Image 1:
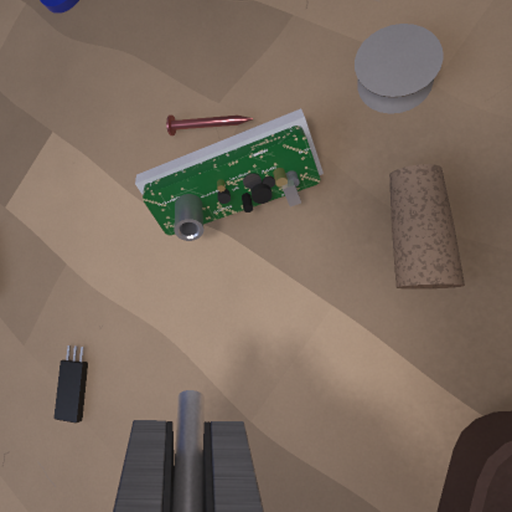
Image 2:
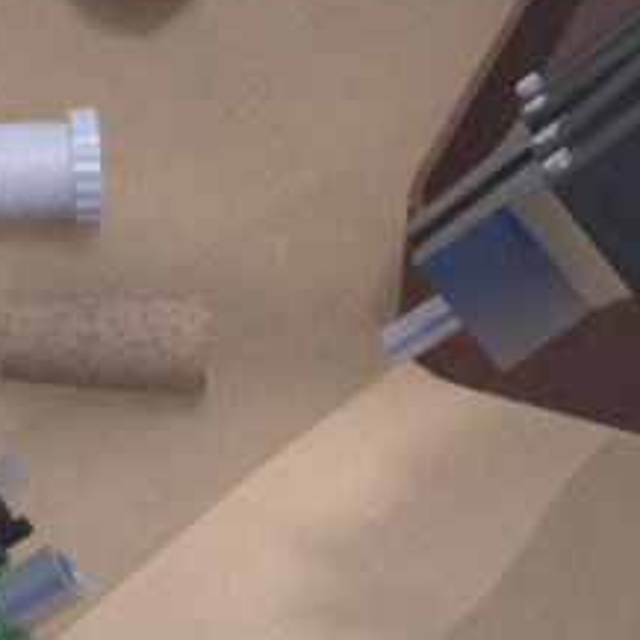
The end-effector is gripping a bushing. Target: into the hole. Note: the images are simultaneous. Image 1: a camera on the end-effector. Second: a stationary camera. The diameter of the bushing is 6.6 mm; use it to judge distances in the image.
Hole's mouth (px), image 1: [189, 230]
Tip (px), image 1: [191, 397]
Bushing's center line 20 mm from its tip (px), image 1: [188, 482]
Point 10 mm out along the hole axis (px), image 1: [189, 249]
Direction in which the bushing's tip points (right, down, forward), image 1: [0.05, -0.63, 0.78]
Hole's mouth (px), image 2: [69, 570]
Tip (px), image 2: [391, 348]
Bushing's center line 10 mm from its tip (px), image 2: [442, 315]
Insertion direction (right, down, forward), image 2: [-0.84, 0.52, 0.16]
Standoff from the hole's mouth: 66.5 mm
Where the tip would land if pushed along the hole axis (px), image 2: [58, 555]
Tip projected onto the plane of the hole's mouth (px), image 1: [188, 223]
